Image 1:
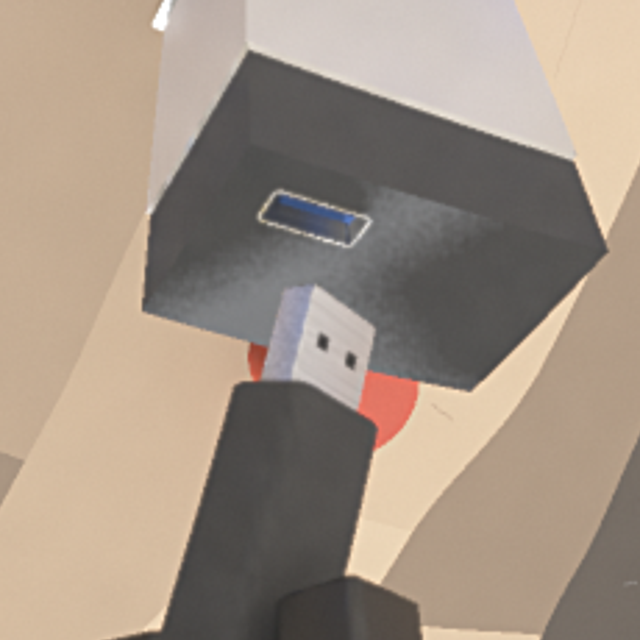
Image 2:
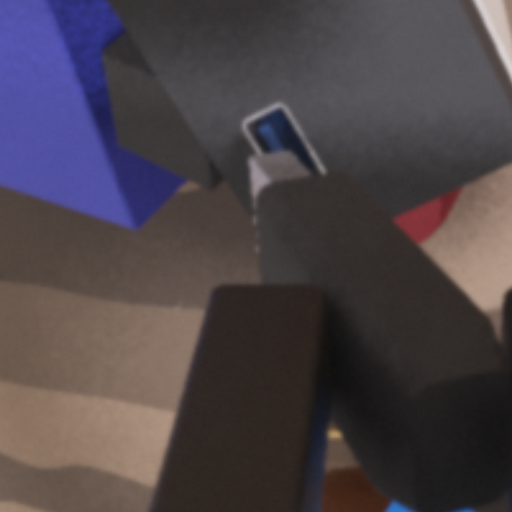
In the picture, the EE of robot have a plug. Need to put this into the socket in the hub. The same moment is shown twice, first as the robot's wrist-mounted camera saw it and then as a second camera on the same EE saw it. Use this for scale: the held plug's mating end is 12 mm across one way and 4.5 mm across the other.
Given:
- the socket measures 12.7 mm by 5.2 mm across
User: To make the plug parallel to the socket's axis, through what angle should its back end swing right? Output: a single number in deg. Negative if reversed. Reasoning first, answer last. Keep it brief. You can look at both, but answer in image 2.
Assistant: Tip at (273, 205)
30 mm back along its center line: (369, 327)
If it were straight, that would be at (242, 360)
The difference has a component of 118.5 px right
At about 11.56 px/mm, that's 118.5 / 11.56 = 10.3 mm
Its back end leans asin(10.3 / 30) = 20° that way, so its tip points left
So: -20

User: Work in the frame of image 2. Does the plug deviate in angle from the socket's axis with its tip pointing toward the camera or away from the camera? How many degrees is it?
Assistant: away, 9°

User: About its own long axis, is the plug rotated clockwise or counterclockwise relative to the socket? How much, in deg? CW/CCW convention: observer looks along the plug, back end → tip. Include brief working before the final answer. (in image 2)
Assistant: Across its tip, its midline runs from (253, 208) to (293, 202)
Matched to the socket, that would run from (256, 217) to (290, 193)
So it's rolled about 27° clockwise
So: clockwise, 27°

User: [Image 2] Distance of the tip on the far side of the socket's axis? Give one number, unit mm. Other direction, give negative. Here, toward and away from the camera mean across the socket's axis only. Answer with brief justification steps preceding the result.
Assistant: Image 2: tip at (273, 205), socket at (290, 159)
Image 1: tip at (331, 307), socket at (314, 219)
Let g be the gap along the axis, d the offset away from image 2's camera, and s the offset to the right in image 2
s ≈ -0.8 mm
In image 2 it looks 5.1 mm out along the axis: 0.42 g + 0.91 d + 0.01 s = 5.1
In image 1 it looks 10.3 mm out along the axis: 0.72 g - 0.66 d + 0.22 s = 10.3
Solving: g = 13.8 mm, d = -0.8 mm
So: -0.8

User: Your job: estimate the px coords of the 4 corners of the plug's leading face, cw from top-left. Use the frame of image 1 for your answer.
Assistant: (283, 286), (316, 282), (376, 326), (345, 330)

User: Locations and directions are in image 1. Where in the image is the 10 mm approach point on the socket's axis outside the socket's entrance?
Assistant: (319, 280)

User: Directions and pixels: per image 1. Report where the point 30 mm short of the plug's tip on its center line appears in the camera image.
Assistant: (267, 561)

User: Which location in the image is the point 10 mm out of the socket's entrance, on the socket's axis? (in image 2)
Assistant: (283, 197)

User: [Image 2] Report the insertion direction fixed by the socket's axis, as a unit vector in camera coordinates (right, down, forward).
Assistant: [-0.01, -0.57, 0.82]

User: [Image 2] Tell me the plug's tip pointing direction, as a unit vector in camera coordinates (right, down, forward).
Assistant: [-0.37, -0.48, 0.80]

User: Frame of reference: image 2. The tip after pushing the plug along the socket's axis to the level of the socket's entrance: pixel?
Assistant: (284, 152)

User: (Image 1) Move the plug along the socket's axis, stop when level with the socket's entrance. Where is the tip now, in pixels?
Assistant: (323, 220)

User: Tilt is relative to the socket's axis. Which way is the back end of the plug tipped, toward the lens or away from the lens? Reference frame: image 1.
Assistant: Away from the lens

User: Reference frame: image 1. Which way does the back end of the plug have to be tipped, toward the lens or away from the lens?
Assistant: Toward the lens
